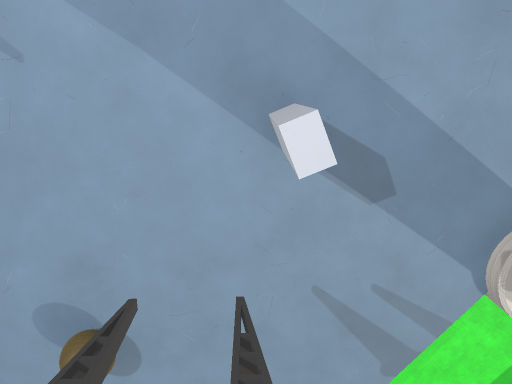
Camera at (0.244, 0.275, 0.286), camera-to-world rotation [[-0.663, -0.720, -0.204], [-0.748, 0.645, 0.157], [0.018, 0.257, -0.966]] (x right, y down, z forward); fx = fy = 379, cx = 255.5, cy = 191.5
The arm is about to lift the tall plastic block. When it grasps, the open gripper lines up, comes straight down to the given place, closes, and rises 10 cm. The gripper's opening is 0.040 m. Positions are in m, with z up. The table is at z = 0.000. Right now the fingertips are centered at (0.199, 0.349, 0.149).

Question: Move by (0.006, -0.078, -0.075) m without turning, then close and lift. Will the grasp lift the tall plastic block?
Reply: Yes
